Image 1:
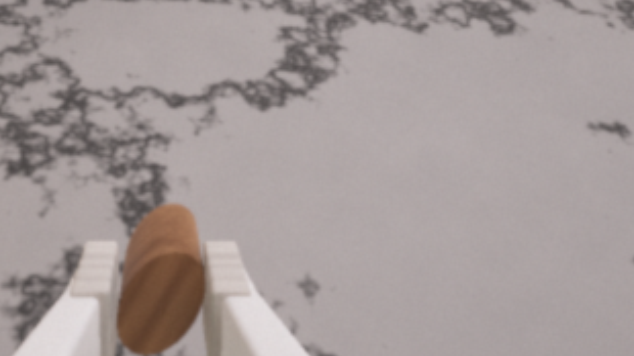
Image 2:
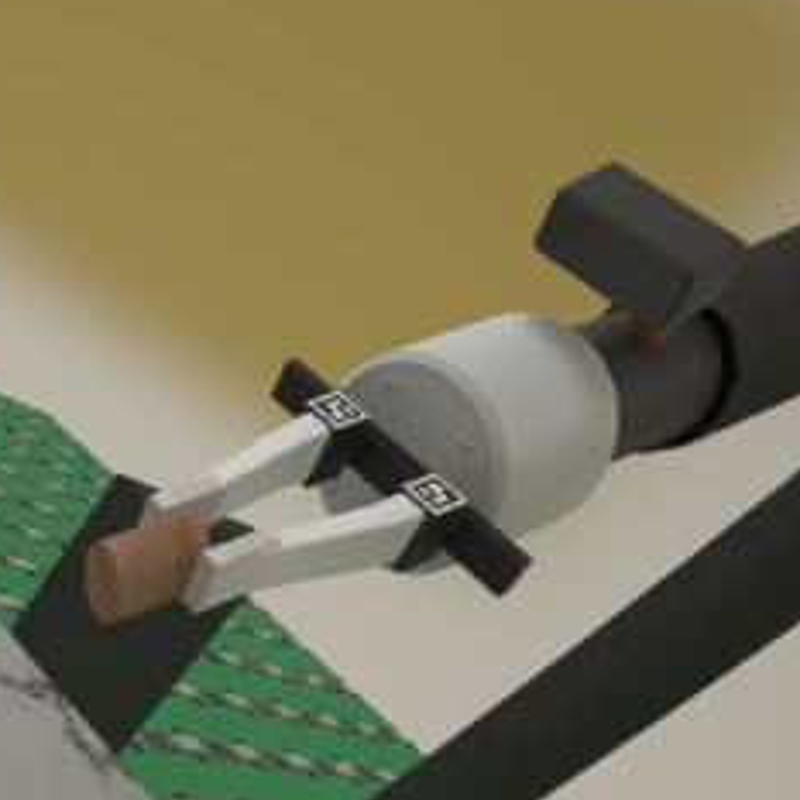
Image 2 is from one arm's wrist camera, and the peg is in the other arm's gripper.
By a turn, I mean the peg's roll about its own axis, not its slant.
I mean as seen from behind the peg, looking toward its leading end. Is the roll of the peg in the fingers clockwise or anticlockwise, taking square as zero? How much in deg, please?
clockwise, 28°
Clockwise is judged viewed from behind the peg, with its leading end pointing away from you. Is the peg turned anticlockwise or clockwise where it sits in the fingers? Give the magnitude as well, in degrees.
clockwise, 28°
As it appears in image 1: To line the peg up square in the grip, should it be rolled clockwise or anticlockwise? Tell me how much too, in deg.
anticlockwise, 28°
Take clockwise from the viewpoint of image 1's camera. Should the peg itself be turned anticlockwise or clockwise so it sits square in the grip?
anticlockwise
